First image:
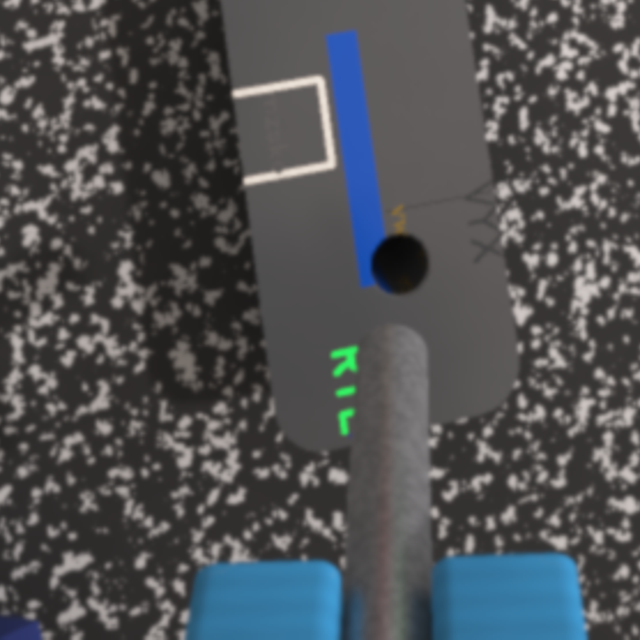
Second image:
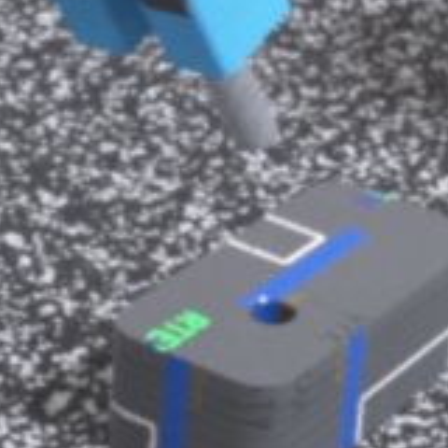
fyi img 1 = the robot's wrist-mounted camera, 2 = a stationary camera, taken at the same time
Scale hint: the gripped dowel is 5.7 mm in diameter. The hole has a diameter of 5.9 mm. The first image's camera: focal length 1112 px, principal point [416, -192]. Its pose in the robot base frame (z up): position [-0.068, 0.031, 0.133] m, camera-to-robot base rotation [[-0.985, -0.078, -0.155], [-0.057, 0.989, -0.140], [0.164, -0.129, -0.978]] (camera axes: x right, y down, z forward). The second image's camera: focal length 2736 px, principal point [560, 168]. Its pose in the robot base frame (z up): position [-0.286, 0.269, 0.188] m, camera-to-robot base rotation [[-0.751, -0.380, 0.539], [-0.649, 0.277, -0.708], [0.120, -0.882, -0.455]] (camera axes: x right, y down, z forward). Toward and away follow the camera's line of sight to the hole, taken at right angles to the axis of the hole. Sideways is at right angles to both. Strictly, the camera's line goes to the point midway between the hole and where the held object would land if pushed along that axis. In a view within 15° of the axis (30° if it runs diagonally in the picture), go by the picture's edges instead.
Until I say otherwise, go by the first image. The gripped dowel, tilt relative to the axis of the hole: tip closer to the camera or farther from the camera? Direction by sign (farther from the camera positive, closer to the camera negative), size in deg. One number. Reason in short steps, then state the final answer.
Tip at [391, 346]
20 mm back along its center line: [387, 589]
If it were straight, that would be at [436, 455]
The difference has a component of 105.4 px farther from the camera
At about 16.17 px/mm, that's 105.4 / 16.17 = 6.5 mm
Its rear end leans asin(6.5 / 20) = 19° that way, so its tip points closer to the camera
So: -19
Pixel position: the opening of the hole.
[399, 265]
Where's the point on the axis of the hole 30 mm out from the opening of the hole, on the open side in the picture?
[459, 374]
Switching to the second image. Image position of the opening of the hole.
[271, 311]
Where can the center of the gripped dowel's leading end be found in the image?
[258, 139]
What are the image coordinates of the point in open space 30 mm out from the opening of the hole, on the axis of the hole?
[290, 90]
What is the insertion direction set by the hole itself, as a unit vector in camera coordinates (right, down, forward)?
[-0.12, 0.88, 0.46]
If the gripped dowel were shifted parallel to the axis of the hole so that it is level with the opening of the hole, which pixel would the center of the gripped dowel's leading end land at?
[245, 299]
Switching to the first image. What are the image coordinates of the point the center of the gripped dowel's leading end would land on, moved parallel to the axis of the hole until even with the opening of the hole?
[360, 271]
